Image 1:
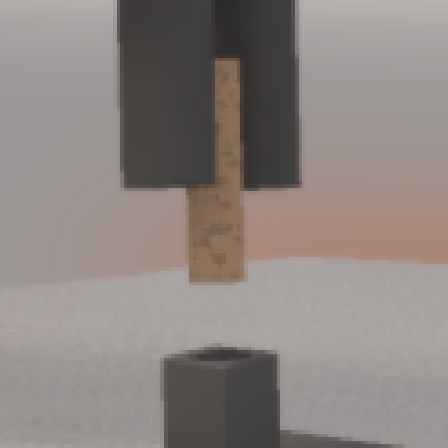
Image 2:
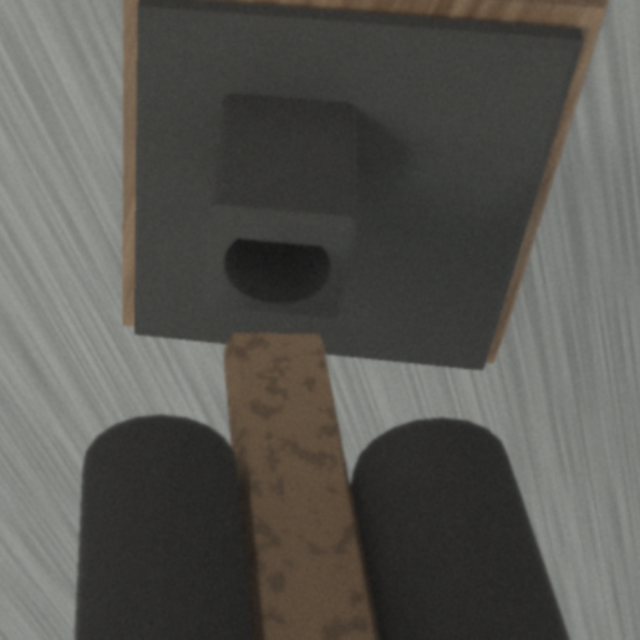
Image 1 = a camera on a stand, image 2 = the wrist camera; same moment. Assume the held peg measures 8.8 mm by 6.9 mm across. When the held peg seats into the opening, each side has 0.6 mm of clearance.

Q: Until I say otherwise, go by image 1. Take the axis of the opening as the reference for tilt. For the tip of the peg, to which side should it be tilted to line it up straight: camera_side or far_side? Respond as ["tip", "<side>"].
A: ["tip", "far_side"]
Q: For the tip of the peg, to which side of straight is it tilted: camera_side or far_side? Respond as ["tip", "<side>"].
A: ["tip", "camera_side"]
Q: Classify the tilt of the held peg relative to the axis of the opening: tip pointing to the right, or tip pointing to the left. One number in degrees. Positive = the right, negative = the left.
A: -0.3
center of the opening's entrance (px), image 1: (219, 355)
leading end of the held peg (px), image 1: (216, 282)
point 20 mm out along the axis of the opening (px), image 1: (215, 228)
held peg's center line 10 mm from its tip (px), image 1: (214, 218)
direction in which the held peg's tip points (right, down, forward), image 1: [0.03, 1.00, -0.01]
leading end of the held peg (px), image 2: (273, 355)
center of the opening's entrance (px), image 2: (276, 266)
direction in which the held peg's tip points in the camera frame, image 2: [0.00, -0.58, 0.82]
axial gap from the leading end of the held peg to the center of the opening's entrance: 11.3 mm
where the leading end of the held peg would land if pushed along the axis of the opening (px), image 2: (279, 264)
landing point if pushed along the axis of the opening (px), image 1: (219, 354)
